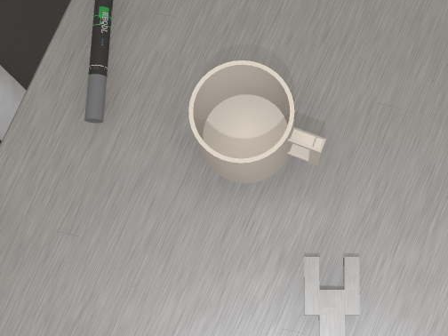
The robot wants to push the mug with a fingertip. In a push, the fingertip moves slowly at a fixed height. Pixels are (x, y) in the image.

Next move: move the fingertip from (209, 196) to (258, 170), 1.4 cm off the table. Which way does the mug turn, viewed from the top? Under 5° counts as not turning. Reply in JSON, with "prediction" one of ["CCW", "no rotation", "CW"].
{"prediction": "CCW"}
